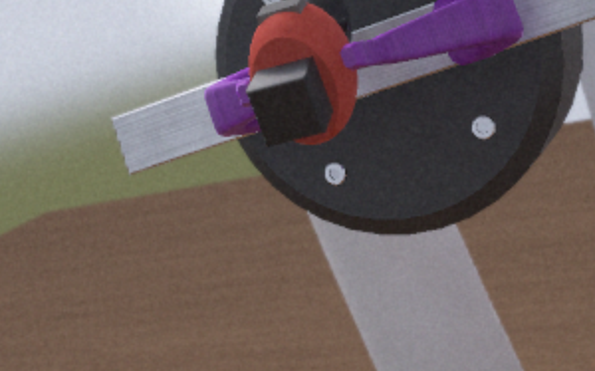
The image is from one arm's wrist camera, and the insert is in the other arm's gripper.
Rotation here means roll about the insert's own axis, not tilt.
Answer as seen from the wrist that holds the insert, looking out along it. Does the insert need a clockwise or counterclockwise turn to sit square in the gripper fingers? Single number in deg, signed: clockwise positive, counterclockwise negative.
4
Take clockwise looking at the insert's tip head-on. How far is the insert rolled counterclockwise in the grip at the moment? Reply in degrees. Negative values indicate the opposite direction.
-4
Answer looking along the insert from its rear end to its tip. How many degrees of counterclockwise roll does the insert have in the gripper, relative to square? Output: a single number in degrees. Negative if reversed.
4
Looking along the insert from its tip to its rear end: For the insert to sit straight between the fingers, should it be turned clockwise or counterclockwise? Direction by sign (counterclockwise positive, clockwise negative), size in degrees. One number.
4
